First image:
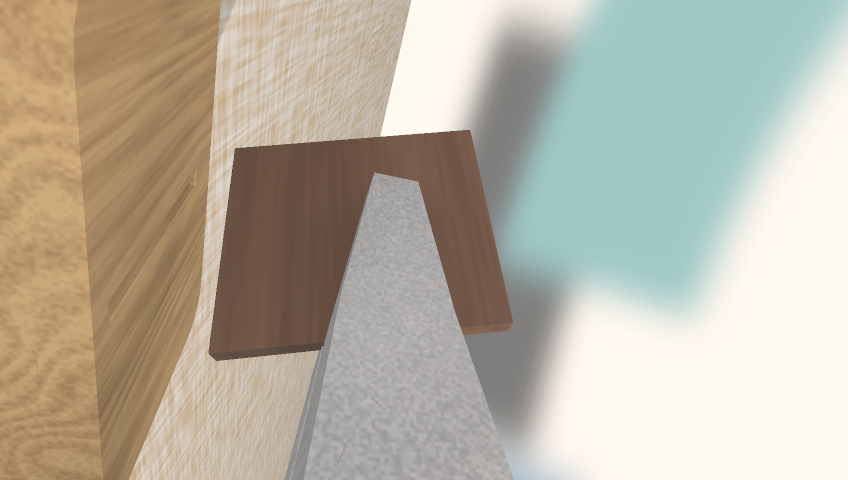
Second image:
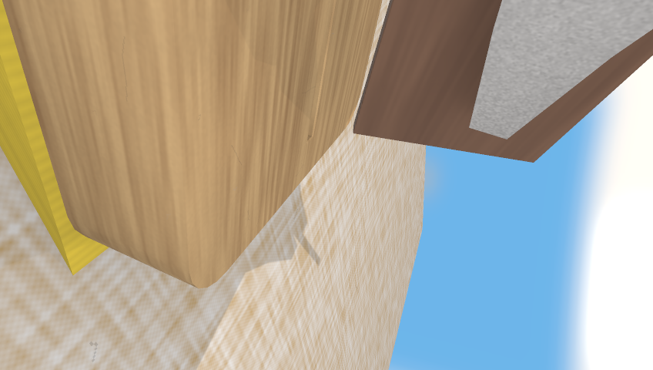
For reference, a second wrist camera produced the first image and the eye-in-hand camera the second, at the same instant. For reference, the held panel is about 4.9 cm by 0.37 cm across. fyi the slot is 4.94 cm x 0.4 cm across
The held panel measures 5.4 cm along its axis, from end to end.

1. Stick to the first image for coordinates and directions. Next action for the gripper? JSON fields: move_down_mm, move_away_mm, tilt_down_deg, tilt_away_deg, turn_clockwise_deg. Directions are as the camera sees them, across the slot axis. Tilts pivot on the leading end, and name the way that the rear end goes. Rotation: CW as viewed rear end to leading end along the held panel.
{"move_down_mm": 0.0, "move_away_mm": 0.0, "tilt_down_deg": 15, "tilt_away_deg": 11, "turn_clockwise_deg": 25}
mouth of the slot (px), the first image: [161, 231]
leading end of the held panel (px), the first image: [225, 242]
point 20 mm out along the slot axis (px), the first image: [265, 248]
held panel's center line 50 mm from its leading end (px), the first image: [467, 220]
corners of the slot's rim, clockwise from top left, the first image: [196, 171], [195, 186], [109, 322], [109, 302]
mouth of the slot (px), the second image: [324, 50]
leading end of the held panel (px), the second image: [372, 64]
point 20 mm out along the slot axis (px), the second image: [404, 73]
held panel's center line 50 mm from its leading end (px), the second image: [575, 99]
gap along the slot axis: 12.1 mm
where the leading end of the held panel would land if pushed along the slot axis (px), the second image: [324, 50]
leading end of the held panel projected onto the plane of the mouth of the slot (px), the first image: [161, 231]
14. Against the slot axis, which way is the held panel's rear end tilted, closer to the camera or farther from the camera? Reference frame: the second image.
farther
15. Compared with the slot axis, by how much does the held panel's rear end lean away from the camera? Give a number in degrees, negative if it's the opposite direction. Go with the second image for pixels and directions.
18
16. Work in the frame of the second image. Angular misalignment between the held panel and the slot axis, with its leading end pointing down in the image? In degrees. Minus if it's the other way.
6
